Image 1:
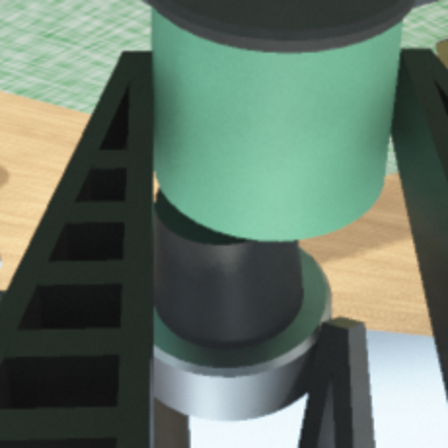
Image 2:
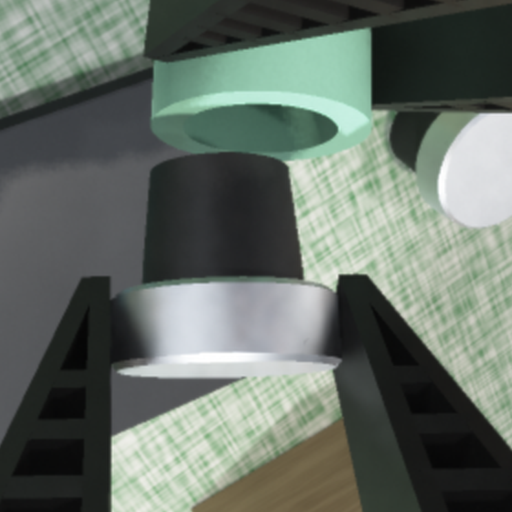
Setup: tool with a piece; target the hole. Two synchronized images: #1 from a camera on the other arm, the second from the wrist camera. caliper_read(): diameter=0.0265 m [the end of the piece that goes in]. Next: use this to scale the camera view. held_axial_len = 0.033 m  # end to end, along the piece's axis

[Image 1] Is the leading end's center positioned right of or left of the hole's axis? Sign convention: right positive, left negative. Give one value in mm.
-7

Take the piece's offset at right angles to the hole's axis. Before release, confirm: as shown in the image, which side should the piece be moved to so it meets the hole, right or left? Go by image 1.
Right

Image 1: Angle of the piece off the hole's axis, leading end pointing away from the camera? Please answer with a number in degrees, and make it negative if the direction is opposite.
+1

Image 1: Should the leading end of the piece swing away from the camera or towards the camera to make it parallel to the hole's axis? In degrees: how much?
Towards, 1°

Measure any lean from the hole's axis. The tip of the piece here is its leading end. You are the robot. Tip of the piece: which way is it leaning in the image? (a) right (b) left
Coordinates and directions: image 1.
b

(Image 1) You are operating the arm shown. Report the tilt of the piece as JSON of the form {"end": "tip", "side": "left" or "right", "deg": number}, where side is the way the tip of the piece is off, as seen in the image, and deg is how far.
{"end": "tip", "side": "left", "deg": 3}
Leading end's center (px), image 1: (223, 198)
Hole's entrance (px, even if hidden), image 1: (268, 161)
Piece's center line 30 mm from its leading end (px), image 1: (230, 329)
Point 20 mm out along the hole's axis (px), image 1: (264, 253)
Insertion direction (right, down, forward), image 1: [0.01, -0.88, -0.47]
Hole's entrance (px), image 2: (259, 130)
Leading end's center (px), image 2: (218, 172)
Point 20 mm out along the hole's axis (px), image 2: (257, 242)
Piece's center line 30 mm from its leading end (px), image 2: (225, 350)
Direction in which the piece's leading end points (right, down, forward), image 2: [-0.02, -0.96, 0.26]
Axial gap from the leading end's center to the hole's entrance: 9 mm
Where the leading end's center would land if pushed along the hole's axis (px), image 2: (220, 124)
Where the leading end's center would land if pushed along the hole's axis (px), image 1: (224, 157)

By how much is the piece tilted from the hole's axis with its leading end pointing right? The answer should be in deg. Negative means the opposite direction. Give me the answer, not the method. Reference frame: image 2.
-4

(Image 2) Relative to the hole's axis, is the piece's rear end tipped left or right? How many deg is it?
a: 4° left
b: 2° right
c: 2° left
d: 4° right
d

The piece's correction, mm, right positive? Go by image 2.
7 mm

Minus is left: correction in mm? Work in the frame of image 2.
7 mm
